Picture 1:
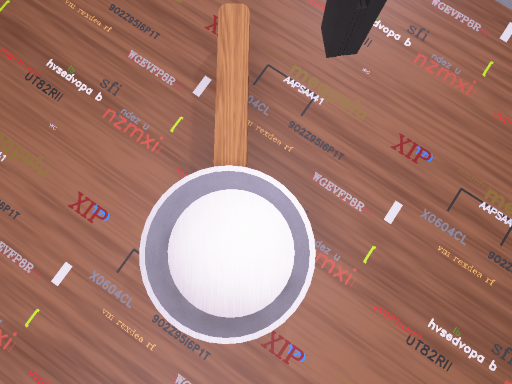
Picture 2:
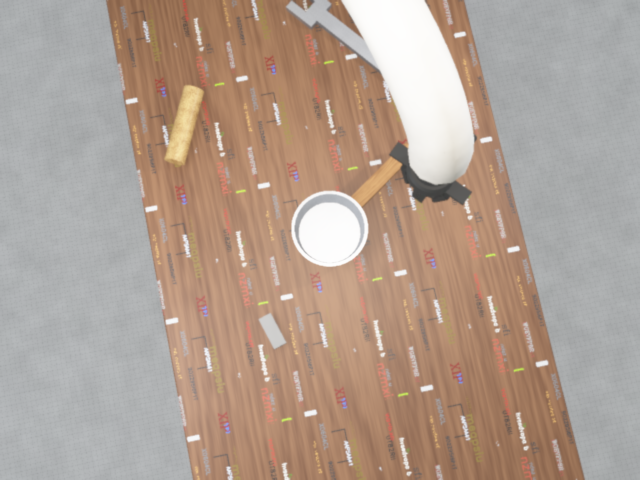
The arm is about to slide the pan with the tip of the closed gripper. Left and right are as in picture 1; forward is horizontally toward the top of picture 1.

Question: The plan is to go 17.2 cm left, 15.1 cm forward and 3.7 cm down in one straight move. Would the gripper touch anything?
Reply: No
